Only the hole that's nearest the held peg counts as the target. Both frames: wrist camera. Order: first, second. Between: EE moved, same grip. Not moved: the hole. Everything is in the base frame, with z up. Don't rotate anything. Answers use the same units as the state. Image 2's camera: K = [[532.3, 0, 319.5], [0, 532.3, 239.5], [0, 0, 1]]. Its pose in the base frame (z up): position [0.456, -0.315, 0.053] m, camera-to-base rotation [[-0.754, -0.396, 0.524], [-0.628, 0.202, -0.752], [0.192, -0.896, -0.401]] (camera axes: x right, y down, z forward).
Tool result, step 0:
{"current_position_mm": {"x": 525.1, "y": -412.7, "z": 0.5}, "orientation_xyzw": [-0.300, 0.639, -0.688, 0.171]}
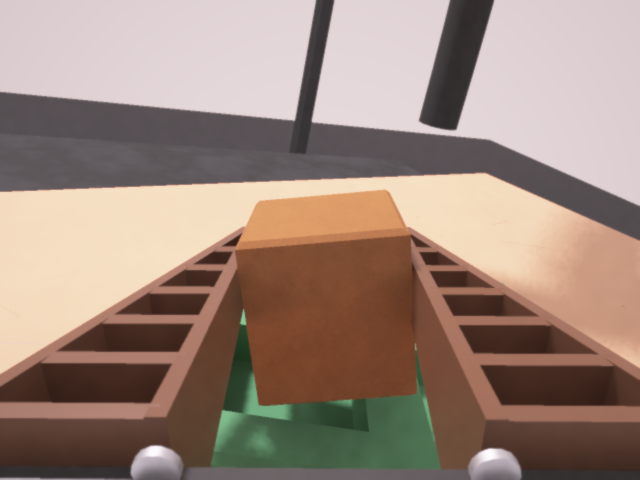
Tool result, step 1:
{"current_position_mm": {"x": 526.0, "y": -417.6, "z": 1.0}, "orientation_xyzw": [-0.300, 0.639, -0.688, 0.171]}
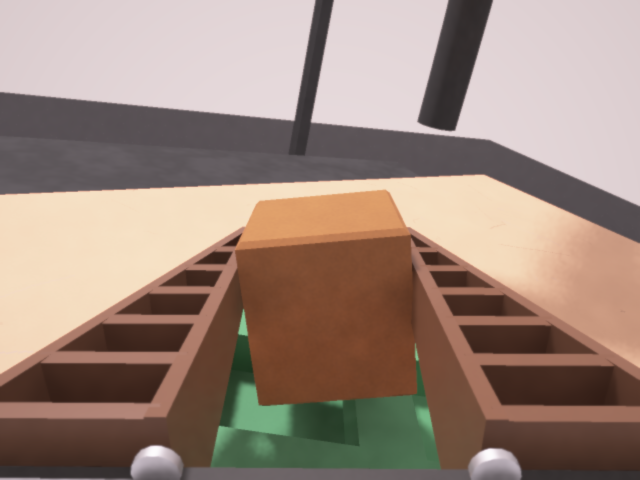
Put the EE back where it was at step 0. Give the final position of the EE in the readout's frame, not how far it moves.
{"x": 525.1, "y": -412.7, "z": 0.5}
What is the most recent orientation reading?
[-0.300, 0.639, -0.688, 0.171]
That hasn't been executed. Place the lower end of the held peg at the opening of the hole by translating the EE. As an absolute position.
{"x": 533.9, "y": -409.9, "z": -7.3}
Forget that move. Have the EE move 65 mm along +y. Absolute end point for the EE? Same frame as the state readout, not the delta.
{"x": 526.0, "y": -352.6, "z": 1.0}
